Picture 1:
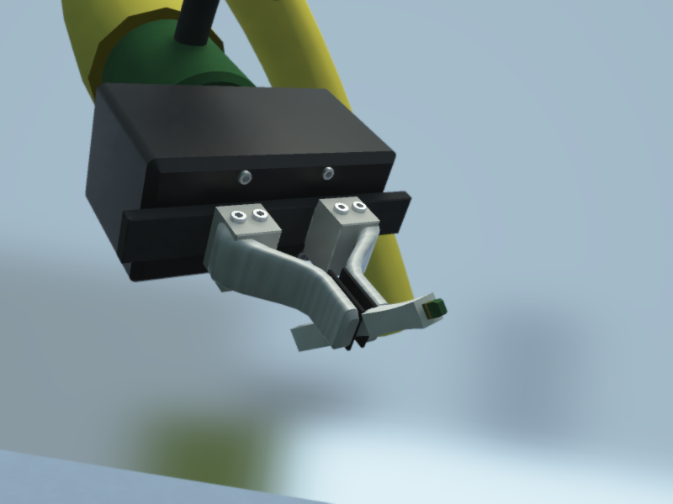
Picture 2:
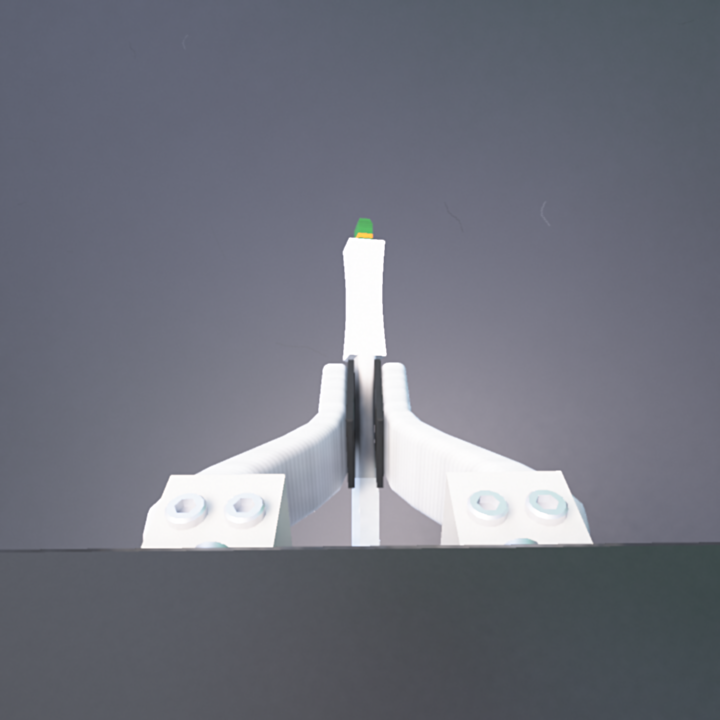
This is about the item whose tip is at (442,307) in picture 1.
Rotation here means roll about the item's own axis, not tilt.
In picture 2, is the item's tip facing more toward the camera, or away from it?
away
